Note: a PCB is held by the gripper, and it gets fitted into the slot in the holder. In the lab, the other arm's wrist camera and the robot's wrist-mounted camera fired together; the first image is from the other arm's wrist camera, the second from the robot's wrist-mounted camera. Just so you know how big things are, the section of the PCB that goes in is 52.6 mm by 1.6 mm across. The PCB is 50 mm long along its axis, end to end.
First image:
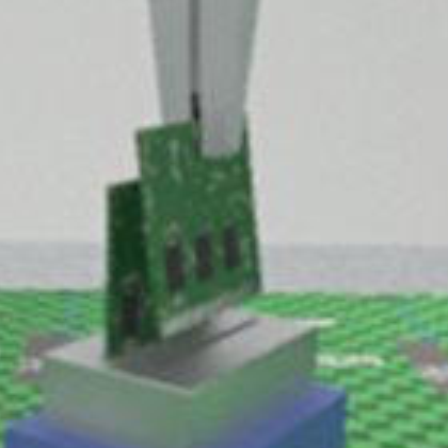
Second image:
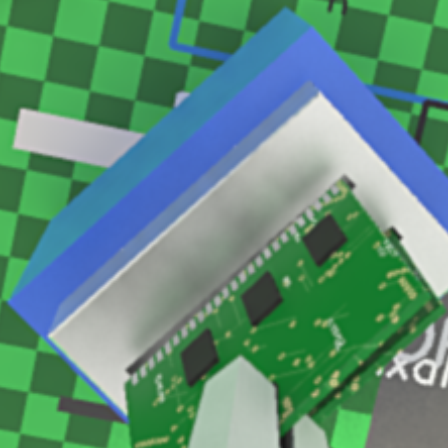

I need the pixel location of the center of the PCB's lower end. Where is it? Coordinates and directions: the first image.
[214, 314]

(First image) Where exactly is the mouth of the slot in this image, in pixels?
[206, 343]

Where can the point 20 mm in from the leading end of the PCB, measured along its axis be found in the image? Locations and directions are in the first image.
[206, 237]

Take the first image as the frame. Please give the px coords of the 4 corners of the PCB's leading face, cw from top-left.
[158, 338], [257, 293], [262, 293], [164, 338]

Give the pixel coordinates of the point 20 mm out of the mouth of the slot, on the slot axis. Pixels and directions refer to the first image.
[210, 269]

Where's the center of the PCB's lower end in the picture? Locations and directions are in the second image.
[234, 284]

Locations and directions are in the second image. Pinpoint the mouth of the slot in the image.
[239, 278]

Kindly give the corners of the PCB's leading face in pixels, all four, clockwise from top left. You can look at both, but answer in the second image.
[126, 380], [337, 180], [343, 186], [132, 386]

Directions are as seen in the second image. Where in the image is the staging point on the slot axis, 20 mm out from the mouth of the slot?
[243, 312]

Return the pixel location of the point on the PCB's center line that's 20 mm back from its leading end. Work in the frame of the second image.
[251, 332]

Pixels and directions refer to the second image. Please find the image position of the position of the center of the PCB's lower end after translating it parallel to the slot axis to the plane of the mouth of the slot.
[232, 271]

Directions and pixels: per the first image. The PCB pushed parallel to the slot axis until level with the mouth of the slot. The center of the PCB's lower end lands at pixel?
[213, 344]

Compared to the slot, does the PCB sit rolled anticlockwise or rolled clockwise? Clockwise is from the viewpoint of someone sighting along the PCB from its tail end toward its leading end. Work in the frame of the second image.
anticlockwise

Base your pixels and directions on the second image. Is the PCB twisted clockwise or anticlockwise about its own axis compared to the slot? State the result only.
anticlockwise

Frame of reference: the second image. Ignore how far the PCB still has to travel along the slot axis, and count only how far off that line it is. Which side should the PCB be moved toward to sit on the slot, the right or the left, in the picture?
right

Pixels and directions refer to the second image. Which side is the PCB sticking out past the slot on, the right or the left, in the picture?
left

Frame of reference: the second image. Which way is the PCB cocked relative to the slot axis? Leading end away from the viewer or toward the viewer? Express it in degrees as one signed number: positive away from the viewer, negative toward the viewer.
-7

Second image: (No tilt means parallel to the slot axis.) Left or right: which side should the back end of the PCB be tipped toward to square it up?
Left

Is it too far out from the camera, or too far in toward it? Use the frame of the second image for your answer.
Too far in toward the camera, 1.5 mm.

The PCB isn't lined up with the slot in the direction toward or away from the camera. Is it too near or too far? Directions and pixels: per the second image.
Too near

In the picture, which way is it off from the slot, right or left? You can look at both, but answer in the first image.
right

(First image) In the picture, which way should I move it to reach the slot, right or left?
left
